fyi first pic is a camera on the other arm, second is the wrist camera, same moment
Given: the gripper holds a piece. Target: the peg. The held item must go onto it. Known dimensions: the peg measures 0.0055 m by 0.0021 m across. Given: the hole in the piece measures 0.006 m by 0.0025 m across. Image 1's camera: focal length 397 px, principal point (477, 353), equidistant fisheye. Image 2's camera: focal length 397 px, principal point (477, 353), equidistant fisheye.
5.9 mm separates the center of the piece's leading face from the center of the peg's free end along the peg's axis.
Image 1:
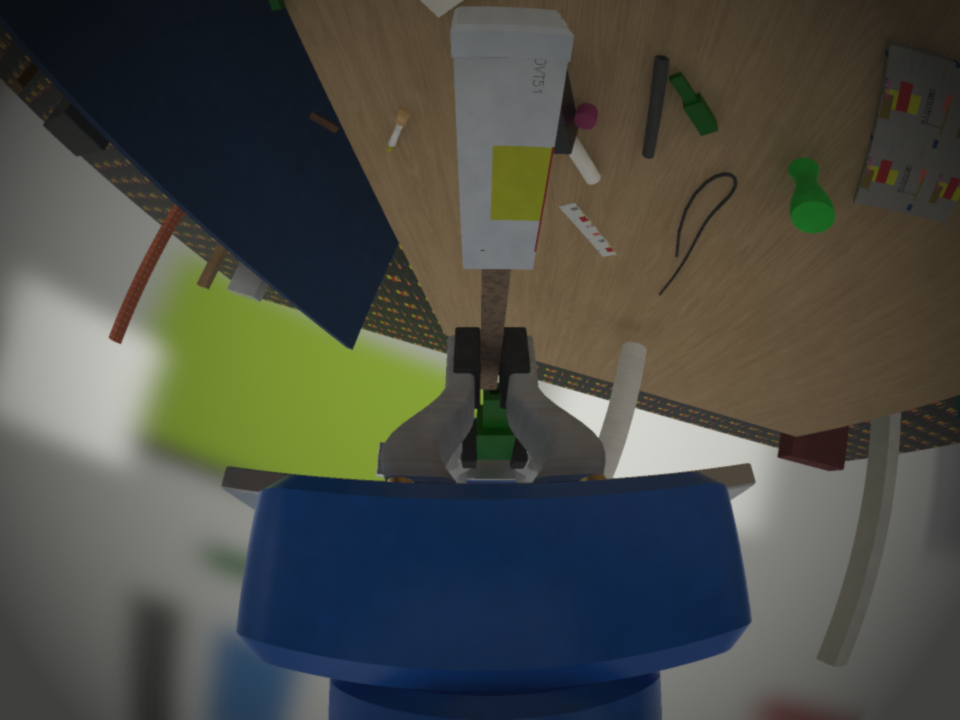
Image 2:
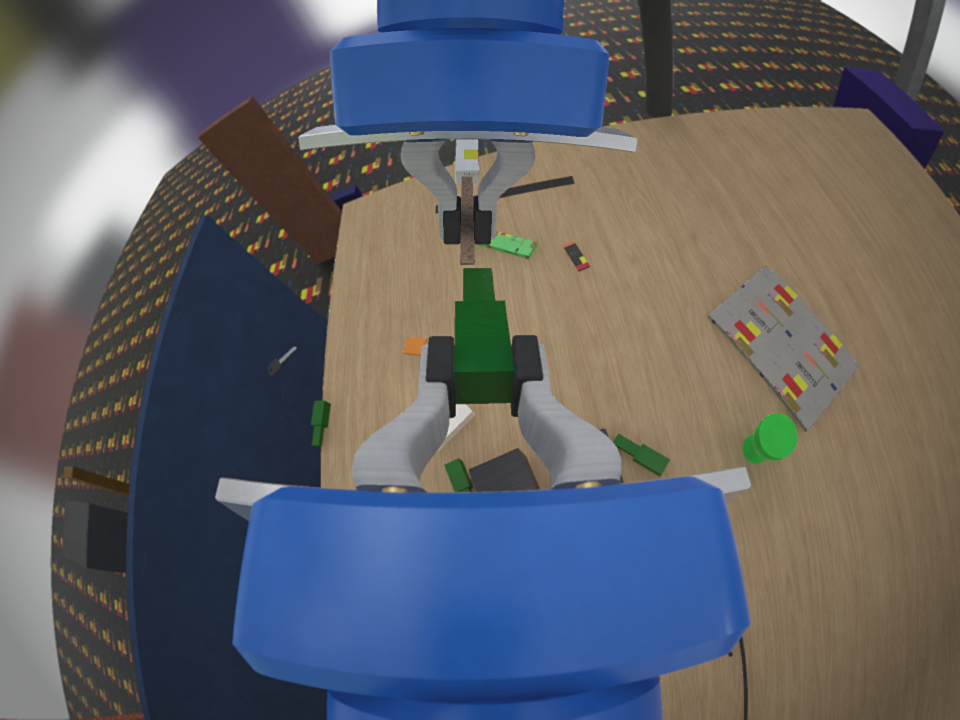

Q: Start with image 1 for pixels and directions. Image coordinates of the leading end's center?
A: (498, 391)

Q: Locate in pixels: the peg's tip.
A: (488, 386)

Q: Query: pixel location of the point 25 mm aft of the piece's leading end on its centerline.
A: (495, 420)

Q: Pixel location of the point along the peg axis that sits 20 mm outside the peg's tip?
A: (486, 405)

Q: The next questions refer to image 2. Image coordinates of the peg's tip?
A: (467, 264)

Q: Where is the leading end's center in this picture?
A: (477, 275)

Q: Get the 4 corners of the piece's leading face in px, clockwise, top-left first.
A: (462, 267), (491, 267), (491, 283), (463, 283)

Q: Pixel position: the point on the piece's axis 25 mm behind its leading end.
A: (479, 319)

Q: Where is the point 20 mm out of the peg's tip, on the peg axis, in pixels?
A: (467, 301)

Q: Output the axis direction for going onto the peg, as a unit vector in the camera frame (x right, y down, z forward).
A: [-0.02, -0.81, 0.59]

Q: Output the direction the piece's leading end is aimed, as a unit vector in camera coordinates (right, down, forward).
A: [-0.03, -0.71, 0.70]

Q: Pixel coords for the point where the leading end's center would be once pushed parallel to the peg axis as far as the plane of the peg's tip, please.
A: (477, 265)

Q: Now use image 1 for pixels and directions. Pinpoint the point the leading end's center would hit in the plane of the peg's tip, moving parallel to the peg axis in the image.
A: (499, 385)

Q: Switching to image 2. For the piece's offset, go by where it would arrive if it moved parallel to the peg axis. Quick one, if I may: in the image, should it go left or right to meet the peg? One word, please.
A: left

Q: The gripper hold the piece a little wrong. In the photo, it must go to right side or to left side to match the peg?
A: Left side

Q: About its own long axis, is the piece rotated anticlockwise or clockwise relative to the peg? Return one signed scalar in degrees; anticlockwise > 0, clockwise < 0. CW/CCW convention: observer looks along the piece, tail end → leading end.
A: 1

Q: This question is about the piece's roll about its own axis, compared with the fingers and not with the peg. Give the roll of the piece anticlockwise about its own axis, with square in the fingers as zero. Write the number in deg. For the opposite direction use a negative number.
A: 0

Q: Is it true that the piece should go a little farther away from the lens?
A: No

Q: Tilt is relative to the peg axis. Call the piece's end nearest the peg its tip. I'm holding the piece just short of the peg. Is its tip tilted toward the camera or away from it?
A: Away from the camera.

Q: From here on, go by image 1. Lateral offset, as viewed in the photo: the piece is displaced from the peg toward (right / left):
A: Right
